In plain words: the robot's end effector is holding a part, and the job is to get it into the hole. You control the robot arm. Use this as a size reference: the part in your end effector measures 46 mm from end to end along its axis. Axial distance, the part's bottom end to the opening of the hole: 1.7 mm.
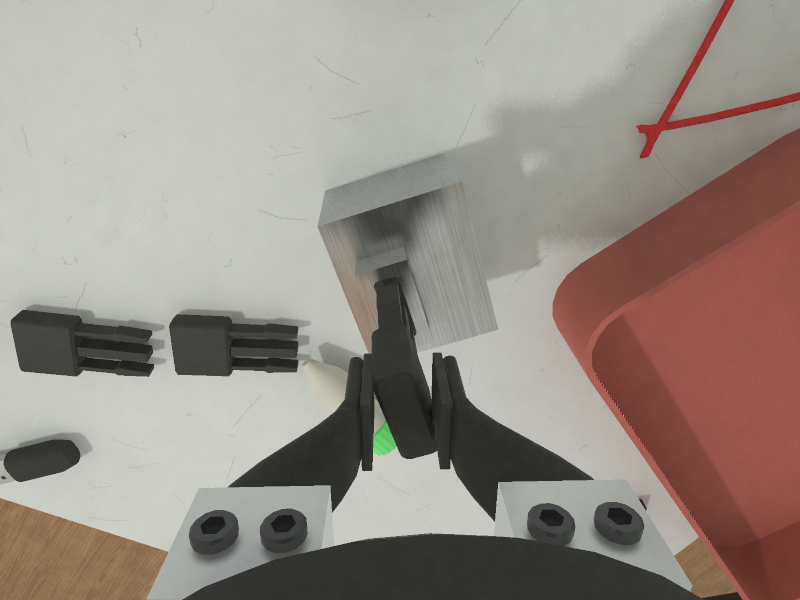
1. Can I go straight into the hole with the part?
Yes. It's lined up and straight, so guide it straight in.
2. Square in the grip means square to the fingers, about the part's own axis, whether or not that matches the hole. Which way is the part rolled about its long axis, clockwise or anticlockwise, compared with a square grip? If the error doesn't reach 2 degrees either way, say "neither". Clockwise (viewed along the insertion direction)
anticlockwise
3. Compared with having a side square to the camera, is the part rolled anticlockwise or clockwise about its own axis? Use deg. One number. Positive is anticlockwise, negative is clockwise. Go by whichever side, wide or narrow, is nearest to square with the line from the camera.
11
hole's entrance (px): [395, 310]
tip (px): [395, 311]
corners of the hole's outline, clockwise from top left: [372, 283], [397, 275], [417, 335], [394, 342]
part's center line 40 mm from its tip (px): [405, 402]
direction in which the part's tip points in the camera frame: [-0.06, -0.48, 0.87]
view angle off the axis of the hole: 30 degrees
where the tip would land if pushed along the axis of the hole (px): [395, 308]
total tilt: 0 degrees
